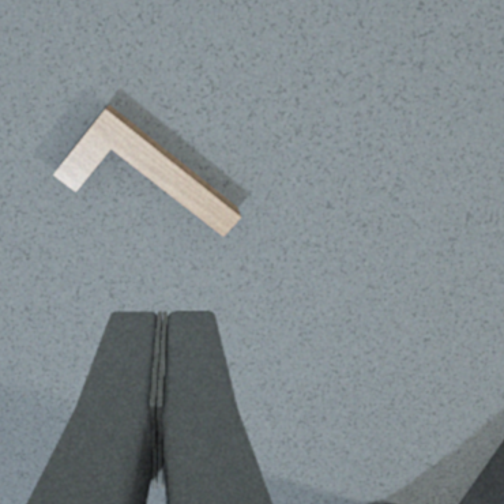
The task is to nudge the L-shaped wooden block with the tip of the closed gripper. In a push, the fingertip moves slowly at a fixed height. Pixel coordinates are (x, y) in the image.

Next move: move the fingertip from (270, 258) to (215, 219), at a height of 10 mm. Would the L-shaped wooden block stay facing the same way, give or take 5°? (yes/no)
yes
